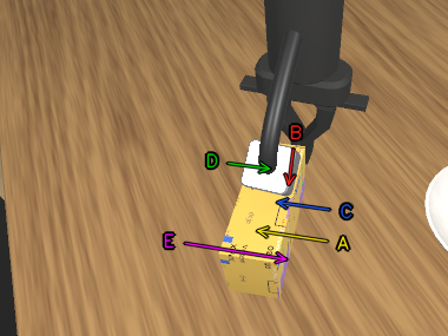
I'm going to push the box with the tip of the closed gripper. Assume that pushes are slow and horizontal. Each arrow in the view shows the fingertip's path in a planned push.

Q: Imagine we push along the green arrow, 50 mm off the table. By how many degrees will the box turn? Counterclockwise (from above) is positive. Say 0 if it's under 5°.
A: -19
